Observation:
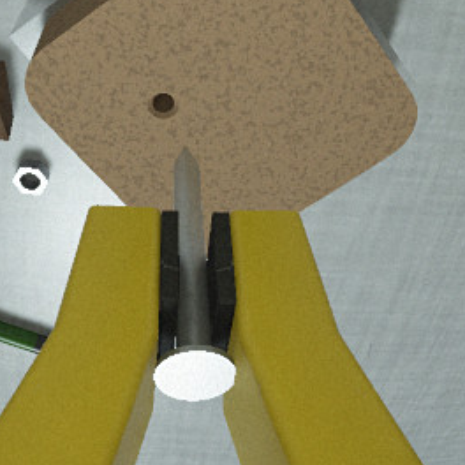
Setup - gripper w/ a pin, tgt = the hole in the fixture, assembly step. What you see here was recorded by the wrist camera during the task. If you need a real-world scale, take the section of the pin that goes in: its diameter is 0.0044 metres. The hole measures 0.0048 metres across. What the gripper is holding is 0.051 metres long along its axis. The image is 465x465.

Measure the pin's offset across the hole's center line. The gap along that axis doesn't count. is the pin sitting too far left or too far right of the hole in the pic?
too far right
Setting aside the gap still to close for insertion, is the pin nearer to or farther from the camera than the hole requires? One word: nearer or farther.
nearer
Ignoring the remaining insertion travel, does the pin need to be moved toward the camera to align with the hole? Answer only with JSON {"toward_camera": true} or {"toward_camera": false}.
{"toward_camera": false}
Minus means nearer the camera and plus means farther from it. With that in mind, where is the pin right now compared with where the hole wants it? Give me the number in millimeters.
-7 mm
